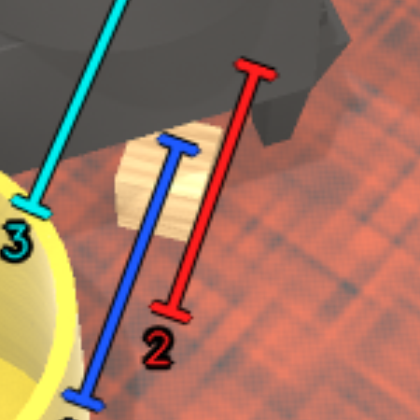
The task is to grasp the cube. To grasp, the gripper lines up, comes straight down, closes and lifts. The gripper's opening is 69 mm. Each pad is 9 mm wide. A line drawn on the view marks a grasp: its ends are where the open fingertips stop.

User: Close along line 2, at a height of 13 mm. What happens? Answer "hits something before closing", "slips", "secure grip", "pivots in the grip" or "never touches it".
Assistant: secure grip
